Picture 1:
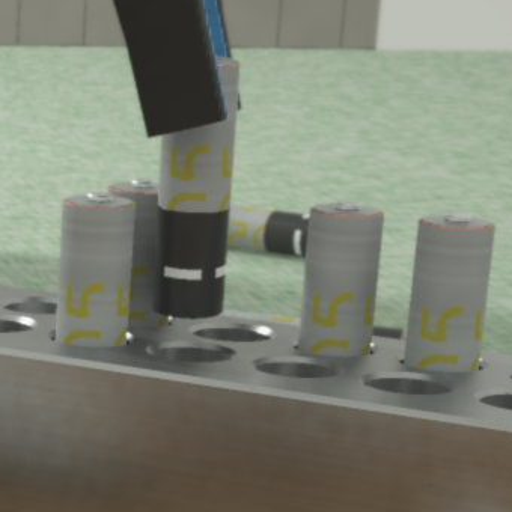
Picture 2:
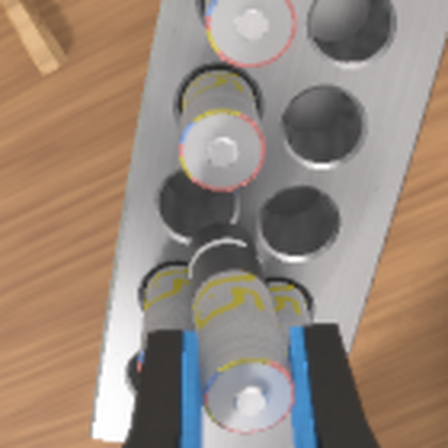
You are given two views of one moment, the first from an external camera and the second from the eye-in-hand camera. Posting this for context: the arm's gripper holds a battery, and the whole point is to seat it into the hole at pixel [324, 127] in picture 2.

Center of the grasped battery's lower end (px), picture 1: x=187, y=310
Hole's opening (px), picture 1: x=297, y=366
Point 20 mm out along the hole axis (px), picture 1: x=306, y=263
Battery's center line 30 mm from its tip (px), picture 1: x=196, y=162
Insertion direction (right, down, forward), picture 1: [-0.02, 0.95, 0.32]
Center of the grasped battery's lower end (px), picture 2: x=222, y=253
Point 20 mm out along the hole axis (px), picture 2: x=340, y=161
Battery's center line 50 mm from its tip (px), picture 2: x=250, y=398
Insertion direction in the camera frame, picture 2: [-0.10, -0.44, 0.89]
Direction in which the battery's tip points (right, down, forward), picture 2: [-0.16, -0.44, 0.88]
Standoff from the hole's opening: 4.6 mm
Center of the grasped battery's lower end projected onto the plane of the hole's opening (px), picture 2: x=221, y=243
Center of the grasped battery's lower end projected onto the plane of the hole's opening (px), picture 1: x=185, y=332
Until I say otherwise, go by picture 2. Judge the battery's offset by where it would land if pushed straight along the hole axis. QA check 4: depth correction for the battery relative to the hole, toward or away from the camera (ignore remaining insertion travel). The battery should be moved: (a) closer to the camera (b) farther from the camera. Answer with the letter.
a
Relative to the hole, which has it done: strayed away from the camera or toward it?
away
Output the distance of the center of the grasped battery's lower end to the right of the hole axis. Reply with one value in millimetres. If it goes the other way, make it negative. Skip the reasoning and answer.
-25.9
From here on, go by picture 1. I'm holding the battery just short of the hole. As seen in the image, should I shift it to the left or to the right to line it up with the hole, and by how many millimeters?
To the right, 22.2 mm
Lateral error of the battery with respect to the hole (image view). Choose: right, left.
Left
